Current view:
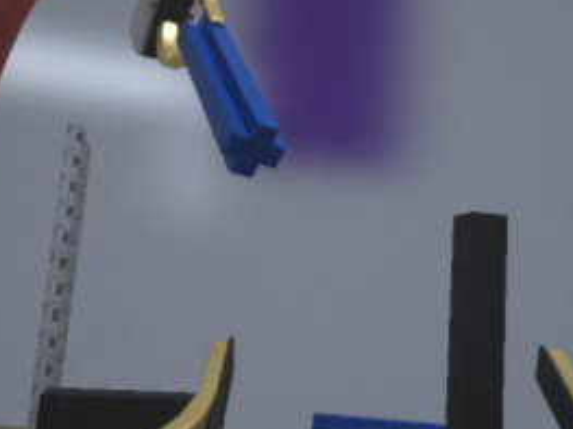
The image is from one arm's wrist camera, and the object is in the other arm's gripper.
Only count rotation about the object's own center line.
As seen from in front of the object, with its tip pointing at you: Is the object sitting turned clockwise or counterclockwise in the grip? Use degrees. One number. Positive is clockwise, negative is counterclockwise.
7
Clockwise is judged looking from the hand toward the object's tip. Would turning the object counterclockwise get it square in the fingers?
no
